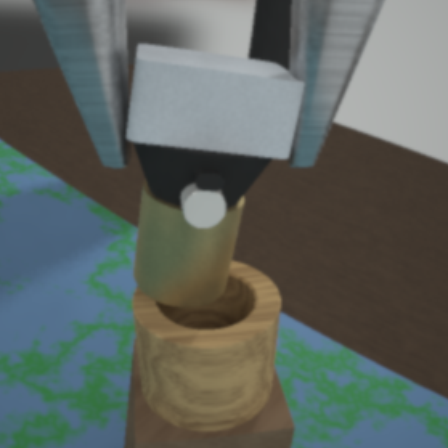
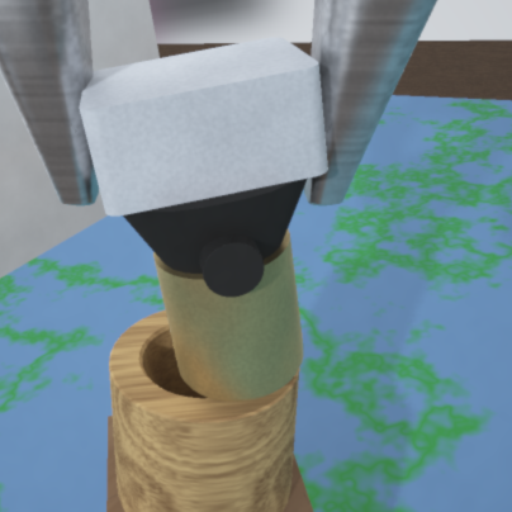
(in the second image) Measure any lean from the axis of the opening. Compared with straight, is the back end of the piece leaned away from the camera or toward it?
Toward the camera

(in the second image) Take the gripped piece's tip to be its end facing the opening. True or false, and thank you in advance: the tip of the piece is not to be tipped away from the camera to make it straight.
True

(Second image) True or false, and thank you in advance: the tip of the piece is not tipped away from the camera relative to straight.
False

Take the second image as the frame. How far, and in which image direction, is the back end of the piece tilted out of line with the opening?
9.2° to the left

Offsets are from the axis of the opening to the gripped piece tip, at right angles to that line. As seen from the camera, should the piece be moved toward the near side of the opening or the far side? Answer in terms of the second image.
far

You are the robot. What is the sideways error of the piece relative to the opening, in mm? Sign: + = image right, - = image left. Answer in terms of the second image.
+8 mm

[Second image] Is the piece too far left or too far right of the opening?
right
